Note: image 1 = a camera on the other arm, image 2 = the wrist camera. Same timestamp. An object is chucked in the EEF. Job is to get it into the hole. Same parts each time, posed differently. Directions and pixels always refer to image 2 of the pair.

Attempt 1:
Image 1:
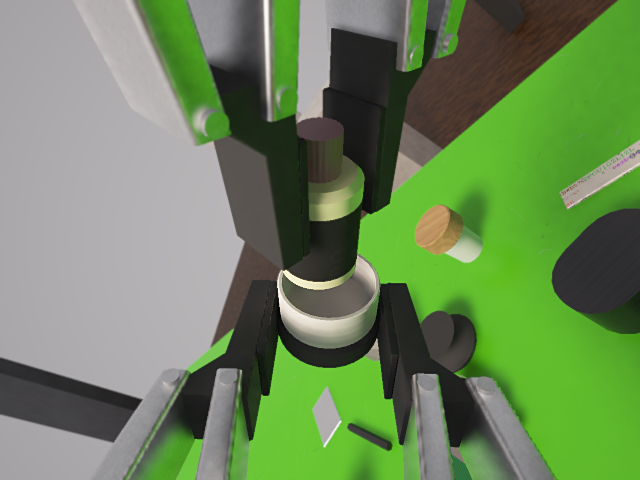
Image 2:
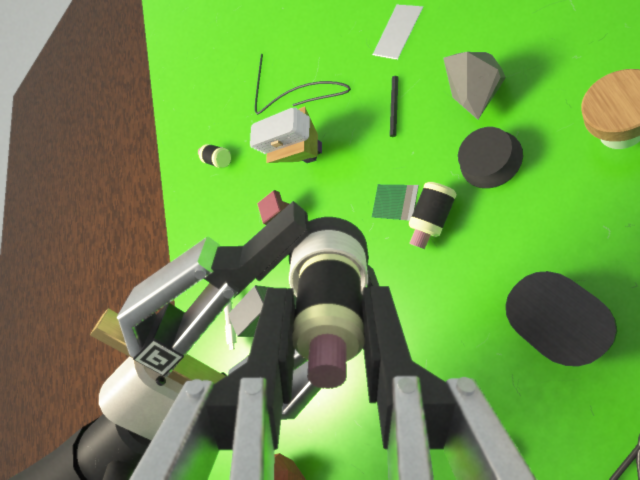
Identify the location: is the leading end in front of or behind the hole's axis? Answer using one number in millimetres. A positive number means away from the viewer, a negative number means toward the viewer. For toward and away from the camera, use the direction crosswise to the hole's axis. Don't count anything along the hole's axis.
-5.5
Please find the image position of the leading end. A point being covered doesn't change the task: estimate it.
(330, 274)
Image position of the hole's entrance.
(328, 281)
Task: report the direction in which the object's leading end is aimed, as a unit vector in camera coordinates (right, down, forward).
[0.04, -0.58, 0.81]

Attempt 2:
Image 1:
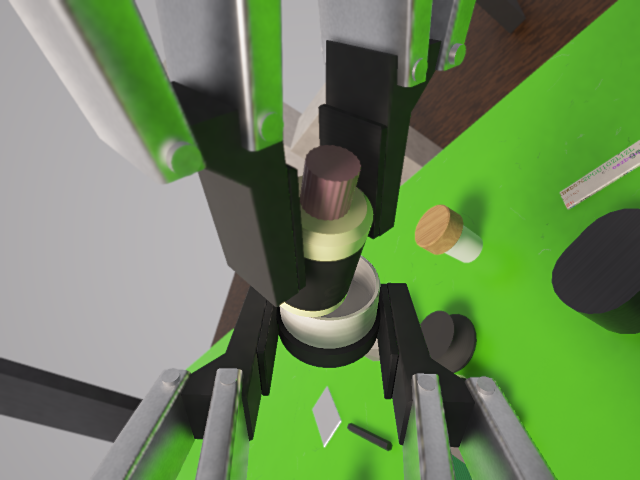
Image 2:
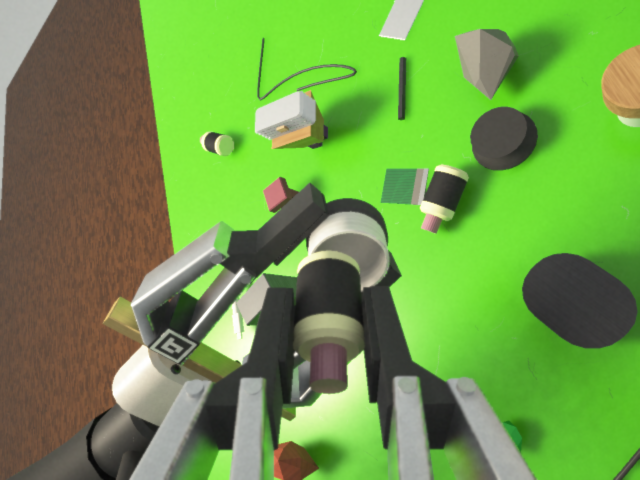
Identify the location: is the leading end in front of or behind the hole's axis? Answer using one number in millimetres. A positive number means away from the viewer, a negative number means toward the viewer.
-1.2
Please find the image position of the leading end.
(328, 267)
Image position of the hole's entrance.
(348, 264)
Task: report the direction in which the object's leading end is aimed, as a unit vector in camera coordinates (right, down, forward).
[0.01, -0.73, 0.68]
